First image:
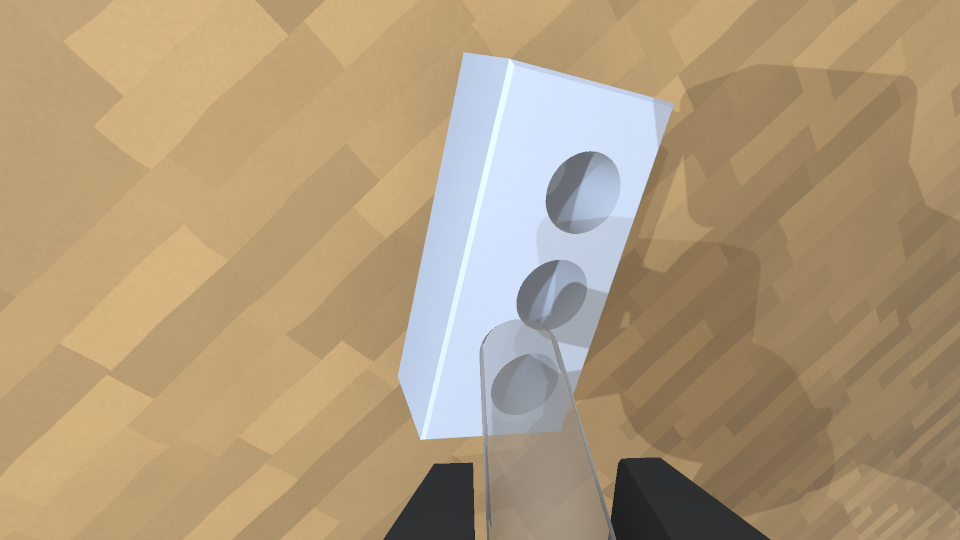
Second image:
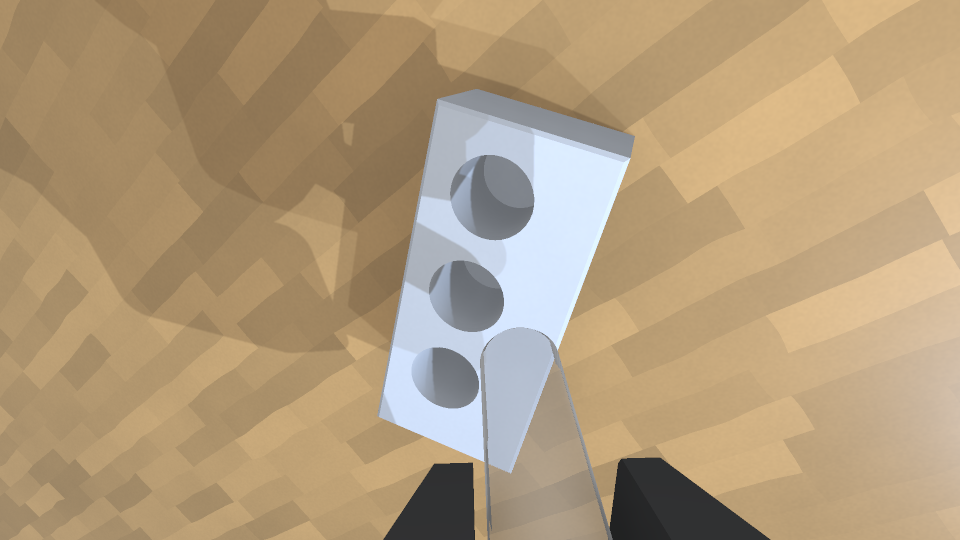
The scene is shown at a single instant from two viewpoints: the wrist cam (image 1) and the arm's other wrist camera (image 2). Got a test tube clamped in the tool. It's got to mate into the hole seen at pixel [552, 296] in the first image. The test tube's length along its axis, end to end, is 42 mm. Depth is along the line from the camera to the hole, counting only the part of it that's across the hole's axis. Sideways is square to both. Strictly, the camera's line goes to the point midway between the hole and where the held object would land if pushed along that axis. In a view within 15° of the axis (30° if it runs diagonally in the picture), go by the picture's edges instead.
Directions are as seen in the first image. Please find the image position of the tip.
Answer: [518, 350]
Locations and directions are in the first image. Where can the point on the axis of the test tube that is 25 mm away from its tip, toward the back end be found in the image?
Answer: [542, 496]
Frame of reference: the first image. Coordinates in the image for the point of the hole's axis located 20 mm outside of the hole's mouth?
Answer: [619, 360]
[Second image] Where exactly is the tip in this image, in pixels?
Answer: [518, 357]
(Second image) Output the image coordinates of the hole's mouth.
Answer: [465, 297]
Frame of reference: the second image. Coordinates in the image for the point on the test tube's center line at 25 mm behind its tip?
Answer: [543, 506]
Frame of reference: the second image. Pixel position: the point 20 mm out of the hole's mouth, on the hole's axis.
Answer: [418, 360]
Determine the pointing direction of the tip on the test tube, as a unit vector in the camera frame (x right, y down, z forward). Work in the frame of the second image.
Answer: [-0.02, -0.42, 0.91]
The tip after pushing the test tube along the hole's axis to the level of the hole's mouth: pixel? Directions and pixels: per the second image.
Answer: [538, 312]
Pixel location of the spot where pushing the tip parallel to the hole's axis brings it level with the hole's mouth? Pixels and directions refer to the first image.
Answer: [483, 304]
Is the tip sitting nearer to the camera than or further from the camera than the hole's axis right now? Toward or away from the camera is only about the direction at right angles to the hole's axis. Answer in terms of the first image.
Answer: Nearer
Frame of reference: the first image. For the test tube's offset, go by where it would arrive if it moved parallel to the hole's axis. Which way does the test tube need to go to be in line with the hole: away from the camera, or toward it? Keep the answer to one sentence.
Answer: It needs to go away from the camera.
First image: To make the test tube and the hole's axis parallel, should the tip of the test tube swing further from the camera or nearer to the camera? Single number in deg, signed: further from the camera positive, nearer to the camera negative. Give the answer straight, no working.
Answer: -12.3
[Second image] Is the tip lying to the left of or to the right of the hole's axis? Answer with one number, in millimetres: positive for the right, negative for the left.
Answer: +11.7
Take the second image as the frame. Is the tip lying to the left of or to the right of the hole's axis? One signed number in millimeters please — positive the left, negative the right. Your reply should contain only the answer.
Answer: -11.7
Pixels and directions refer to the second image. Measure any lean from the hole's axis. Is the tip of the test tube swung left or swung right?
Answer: It's swung left.
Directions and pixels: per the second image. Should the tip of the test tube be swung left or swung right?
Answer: It should be swung right.
